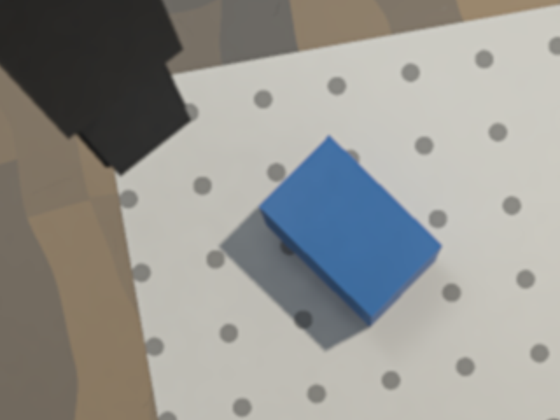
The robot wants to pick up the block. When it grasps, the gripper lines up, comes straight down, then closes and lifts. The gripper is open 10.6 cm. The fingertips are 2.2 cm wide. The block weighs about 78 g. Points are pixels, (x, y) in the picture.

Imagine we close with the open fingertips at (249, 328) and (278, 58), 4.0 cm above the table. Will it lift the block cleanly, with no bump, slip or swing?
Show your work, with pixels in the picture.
Way in: clear.
Between the pads: nothing. They close 0.6 cm short of it.
Answer: No
